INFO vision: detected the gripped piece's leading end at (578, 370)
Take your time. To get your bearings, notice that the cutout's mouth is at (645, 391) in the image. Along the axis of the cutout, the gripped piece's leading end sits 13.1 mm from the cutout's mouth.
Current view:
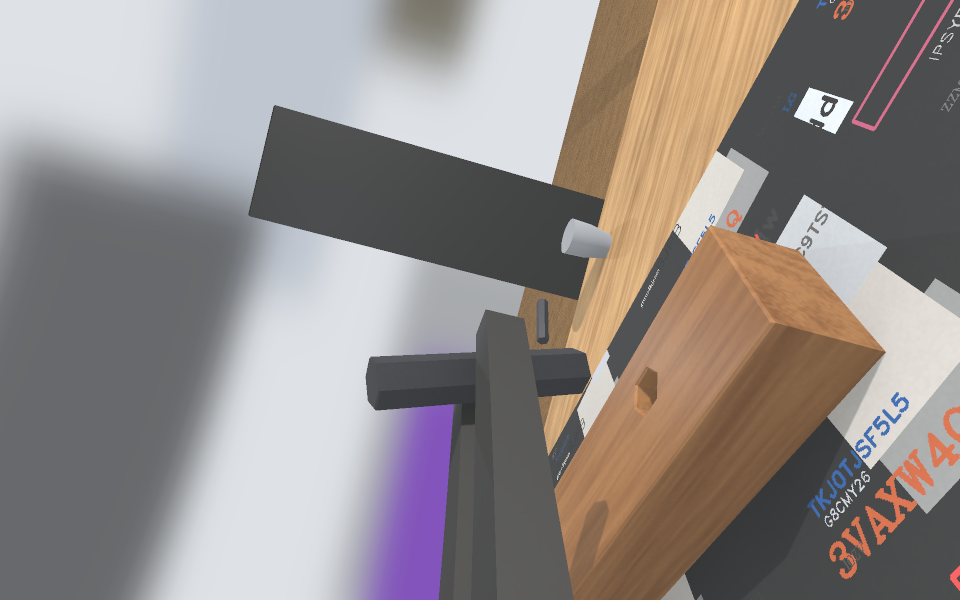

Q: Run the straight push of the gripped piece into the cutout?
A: No. Tilt the gripped piece's tail end 14° toward the top of the picture and 15° further from the camera, pivoting on its tip. Shift the gripped piece 1 mm toward the bottom of the picture. Then slide it straight in.
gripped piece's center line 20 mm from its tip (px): (473, 376)
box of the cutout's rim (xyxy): [635, 369, 656, 413]
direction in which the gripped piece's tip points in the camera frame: [0.91, 0.00, 0.42]
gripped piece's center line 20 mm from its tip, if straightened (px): (468, 344)
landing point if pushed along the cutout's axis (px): (646, 386)
